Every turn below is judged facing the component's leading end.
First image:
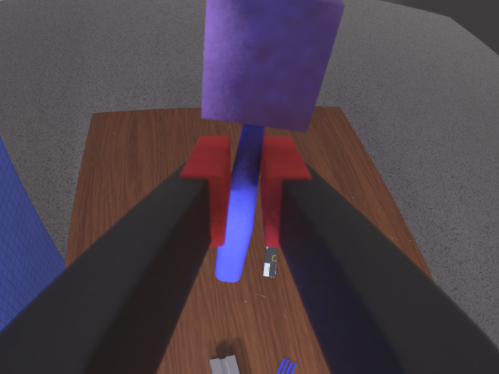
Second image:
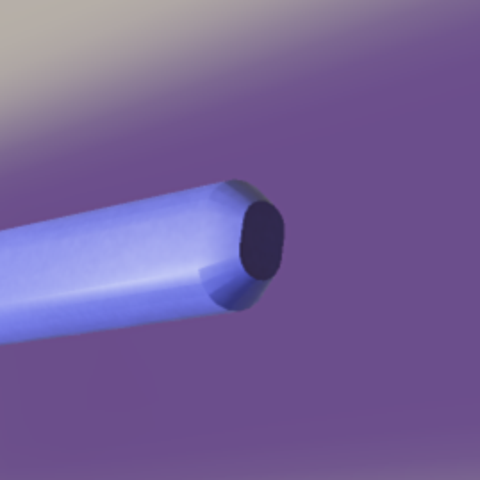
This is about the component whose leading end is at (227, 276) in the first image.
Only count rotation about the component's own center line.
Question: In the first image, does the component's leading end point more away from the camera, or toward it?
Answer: away

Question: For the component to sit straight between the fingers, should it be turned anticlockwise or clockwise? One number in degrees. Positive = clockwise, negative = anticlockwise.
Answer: 4
